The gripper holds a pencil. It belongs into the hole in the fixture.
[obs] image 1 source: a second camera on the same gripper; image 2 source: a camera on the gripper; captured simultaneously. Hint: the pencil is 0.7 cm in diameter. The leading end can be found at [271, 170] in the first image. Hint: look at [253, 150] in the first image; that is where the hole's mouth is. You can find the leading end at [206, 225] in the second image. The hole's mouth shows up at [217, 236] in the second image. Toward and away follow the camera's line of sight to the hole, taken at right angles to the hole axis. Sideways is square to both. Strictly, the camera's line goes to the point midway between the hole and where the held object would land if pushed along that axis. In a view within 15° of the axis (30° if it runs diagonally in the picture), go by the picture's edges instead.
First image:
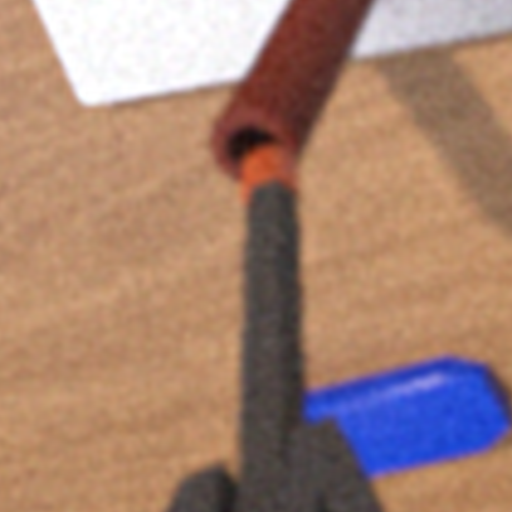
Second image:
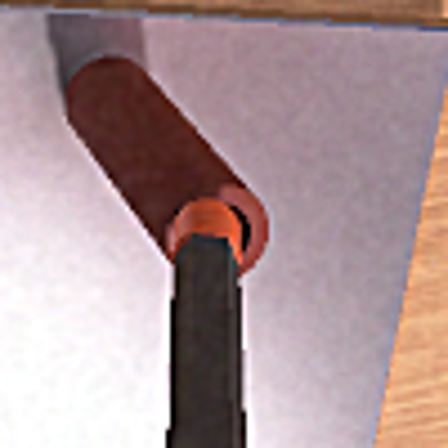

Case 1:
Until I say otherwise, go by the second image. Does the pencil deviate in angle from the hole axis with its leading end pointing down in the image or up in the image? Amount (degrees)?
1° up
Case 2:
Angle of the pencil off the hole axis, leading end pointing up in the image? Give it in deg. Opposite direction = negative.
1
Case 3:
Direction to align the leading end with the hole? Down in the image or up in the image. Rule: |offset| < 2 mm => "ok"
down
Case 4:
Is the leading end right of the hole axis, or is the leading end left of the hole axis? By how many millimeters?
2 mm left
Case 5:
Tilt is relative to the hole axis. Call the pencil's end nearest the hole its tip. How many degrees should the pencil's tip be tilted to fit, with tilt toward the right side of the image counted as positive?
-18°
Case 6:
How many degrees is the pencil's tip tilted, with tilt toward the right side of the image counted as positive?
18°
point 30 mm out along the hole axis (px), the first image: [177, 293]
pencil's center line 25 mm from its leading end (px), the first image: [271, 266]
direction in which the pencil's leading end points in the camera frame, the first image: [0.02, -0.45, 0.89]
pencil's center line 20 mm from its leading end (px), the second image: [206, 311]
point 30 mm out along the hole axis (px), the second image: [316, 360]
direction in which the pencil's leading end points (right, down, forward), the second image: [0.02, -0.45, 0.89]
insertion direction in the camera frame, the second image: [-0.29, -0.41, 0.86]
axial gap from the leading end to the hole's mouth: 2 mm
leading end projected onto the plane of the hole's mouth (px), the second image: [200, 217]
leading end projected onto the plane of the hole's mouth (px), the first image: [275, 161]
